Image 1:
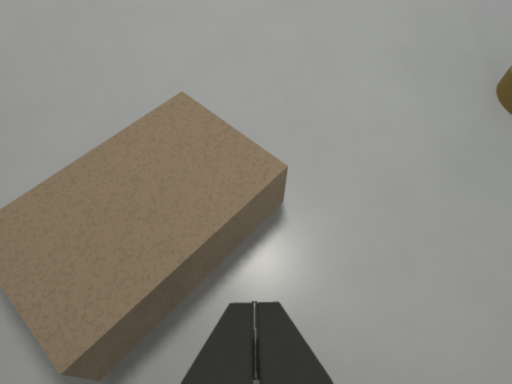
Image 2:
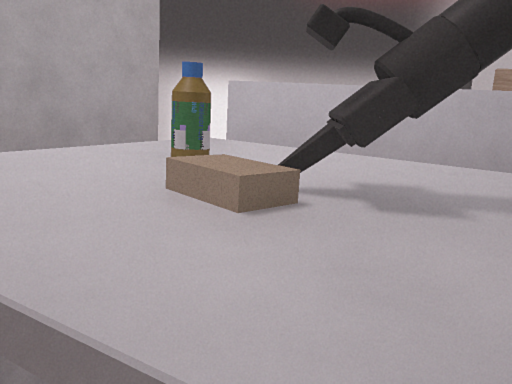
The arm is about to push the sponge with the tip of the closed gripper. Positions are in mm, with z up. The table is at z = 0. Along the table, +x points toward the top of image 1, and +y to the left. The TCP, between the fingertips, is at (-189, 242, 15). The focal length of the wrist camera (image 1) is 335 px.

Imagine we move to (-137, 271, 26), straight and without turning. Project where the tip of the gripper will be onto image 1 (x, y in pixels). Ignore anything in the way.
(186, 183)

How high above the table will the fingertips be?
26 mm

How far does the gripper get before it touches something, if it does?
About 22 mm
